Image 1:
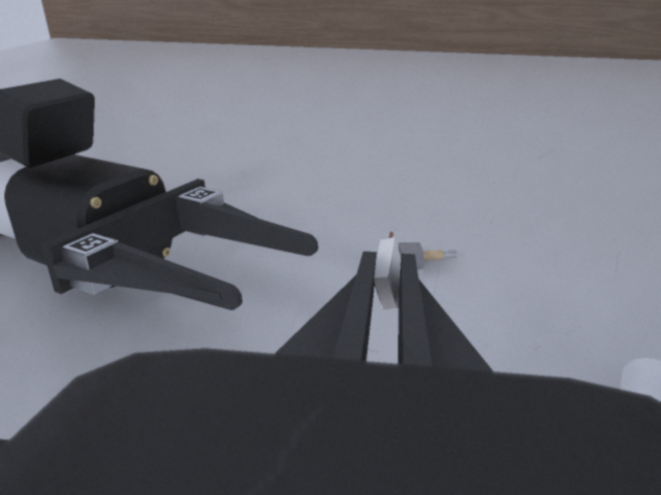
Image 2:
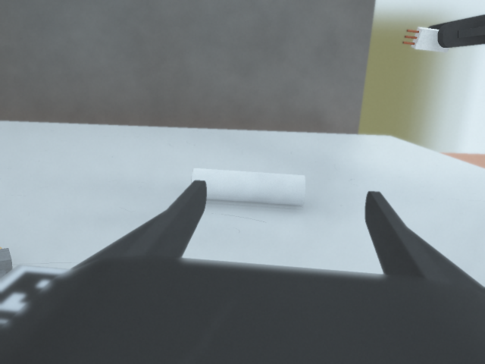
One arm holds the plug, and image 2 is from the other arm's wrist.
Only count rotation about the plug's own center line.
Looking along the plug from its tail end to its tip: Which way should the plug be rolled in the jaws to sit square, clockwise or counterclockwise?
Clockwise
